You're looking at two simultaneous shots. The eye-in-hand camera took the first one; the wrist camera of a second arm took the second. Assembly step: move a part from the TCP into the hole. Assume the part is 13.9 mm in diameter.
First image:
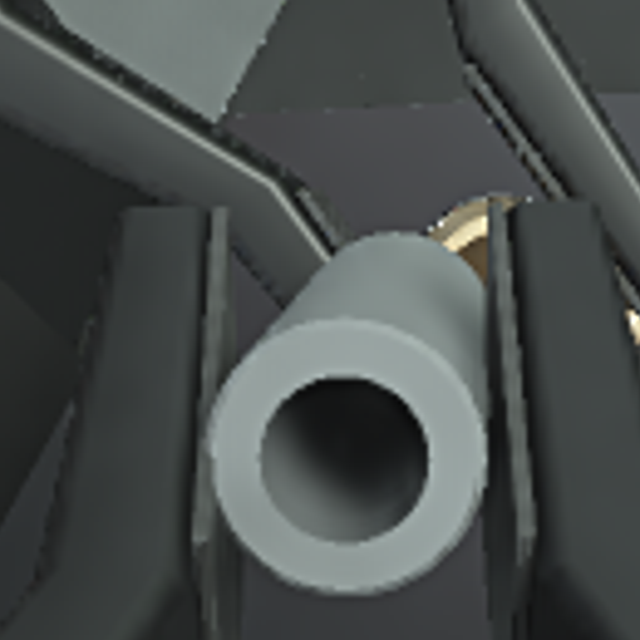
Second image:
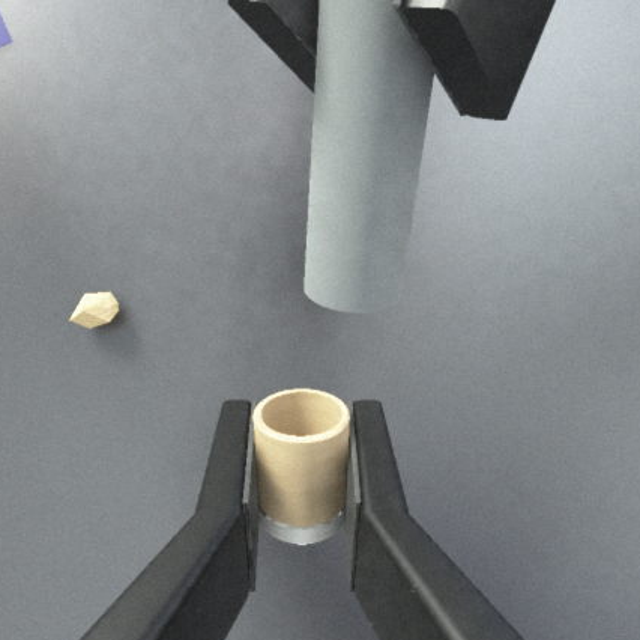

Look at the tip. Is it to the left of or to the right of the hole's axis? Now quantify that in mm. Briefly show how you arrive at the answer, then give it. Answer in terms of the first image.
Tip at (396, 328), hole at (516, 312)
Gap along the axis ≈ 25.6 mm
Pushed straight in, it lands at (390, 292)
Its miss has a component of 125.6 px left
Scale that way ≈ 11.98 px/mm
Offset = 125.6 / 11.98 = 10.5 mm
So: Left, 10.5 mm
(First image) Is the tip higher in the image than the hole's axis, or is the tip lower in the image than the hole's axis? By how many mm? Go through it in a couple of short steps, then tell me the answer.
Tip at (396, 328), hole at (516, 312)
Gap along the axis ≈ 25.6 mm
Pushed straight in, it lands at (390, 292)
Its miss has a component of 20.3 px toward the top of the picture
Scale that way ≈ 11.93 px/mm
Offset = 20.3 / 11.93 = 1.7 mm
So: Higher, 1.7 mm
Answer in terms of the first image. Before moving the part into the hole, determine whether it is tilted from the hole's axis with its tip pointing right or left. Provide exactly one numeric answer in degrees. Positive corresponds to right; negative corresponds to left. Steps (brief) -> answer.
Tip at (396, 328)
50 mm back along its center line: (348, 450)
If it were straight, that would be at (413, 448)
The difference has a component of 65.4 px left
At about 19.88 px/mm, that's 65.4 / 19.88 = 3.3 mm
Its back end leans asin(3.3 / 50) = 4° that way, so its tip points right
So: 4
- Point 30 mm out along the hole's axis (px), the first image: (546, 360)
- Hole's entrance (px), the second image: (301, 413)
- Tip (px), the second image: (352, 290)
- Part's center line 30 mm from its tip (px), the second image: (376, 49)
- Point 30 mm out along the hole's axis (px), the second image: (300, 242)
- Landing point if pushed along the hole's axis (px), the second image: (346, 437)
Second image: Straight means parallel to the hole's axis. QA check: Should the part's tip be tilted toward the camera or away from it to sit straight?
The tip should be tilted 2° toward the camera.
